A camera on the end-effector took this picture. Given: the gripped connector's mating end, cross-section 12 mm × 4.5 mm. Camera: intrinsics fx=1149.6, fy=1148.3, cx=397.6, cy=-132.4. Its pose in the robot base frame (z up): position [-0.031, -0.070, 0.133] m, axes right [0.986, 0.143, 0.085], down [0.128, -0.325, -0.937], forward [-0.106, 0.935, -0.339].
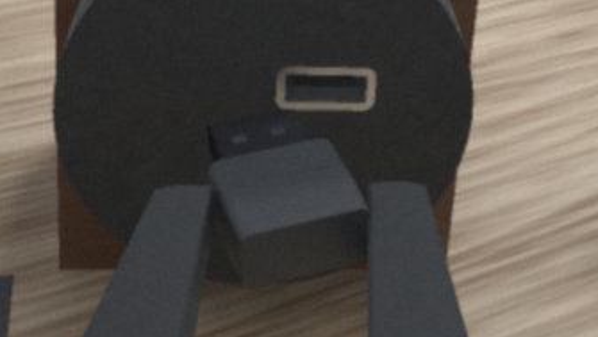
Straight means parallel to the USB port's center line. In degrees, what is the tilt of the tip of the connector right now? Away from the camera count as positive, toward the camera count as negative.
+3.5°
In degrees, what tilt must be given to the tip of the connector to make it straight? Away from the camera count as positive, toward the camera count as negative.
-3.5°
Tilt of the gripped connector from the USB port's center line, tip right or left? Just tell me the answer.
Left
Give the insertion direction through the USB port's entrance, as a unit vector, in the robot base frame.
[-0.25, 0.97, 0.00]
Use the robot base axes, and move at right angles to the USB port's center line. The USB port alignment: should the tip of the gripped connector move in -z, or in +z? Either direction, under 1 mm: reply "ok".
+z
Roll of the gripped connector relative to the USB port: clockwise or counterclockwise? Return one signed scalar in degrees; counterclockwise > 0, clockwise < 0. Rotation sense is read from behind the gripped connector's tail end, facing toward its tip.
5.9
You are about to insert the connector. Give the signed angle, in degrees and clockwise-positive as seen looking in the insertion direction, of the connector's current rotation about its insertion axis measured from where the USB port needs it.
-5.9°
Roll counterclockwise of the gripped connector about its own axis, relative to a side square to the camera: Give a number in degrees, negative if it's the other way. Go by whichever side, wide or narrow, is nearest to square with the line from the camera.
-18.6
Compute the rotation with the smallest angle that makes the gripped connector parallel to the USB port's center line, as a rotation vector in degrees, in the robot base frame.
[4, 1, -14]
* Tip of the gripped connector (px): [249, 130]
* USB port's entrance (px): [326, 88]
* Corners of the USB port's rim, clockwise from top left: [285, 73], [368, 75], [365, 103], [283, 101]
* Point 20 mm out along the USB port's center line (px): [333, 167]
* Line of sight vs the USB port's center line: 31.3°
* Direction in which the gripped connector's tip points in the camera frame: [-0.35, -0.27, 0.90]
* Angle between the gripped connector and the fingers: 20.8°
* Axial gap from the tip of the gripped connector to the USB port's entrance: 8.3 mm
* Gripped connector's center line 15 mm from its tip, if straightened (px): [248, 194]
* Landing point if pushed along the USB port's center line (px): [250, 98]
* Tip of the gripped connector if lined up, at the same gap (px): [329, 119]
